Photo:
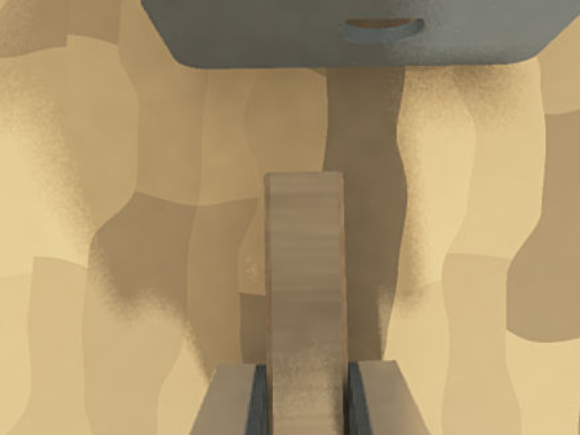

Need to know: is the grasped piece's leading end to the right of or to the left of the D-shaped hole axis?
Left
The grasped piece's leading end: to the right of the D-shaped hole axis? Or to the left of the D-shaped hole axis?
Left
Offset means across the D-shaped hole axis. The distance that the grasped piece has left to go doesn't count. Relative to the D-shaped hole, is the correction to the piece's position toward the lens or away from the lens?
Toward the lens
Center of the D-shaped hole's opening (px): (381, 29)
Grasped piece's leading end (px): (303, 175)
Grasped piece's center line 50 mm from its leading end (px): (308, 416)
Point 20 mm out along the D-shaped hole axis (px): (384, 125)
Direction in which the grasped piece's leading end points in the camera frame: [-0.02, -0.99, 0.11]
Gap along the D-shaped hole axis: 28.0 mm
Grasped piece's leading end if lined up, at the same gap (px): (386, 165)
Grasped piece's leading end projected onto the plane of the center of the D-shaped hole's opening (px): (300, 48)
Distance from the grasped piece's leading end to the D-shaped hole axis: 19.5 mm
